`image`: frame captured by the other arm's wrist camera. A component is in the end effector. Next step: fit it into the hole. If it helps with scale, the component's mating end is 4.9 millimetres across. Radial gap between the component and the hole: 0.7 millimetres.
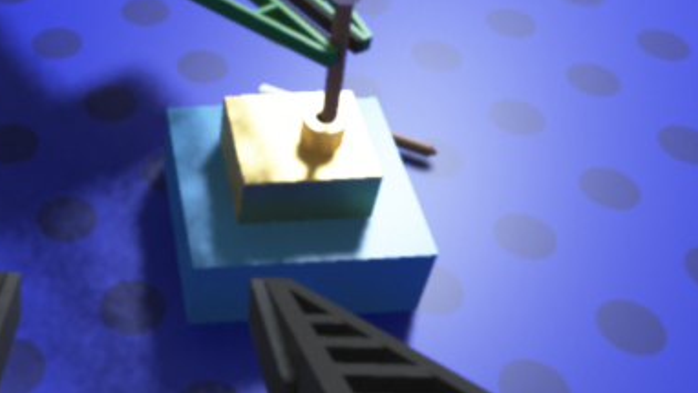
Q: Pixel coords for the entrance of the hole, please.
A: [325, 117]
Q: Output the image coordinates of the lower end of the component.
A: [328, 122]
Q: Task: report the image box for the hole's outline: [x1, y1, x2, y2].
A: [314, 110, 336, 125]
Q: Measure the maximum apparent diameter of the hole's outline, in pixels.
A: 22
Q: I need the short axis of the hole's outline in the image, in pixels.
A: 14
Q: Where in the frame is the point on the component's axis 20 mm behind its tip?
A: [335, 70]
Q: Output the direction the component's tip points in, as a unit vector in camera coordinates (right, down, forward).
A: [0.06, 0.71, 0.70]
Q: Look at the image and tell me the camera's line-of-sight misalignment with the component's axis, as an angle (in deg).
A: 48
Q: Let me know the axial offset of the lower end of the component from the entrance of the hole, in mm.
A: 1.1
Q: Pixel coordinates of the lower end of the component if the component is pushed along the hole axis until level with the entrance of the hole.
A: [328, 125]
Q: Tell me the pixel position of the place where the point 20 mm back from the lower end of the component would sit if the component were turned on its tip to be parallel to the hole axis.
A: [340, 70]
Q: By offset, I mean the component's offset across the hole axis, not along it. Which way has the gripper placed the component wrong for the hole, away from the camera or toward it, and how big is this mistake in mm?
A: Toward the camera, 3.2 mm.
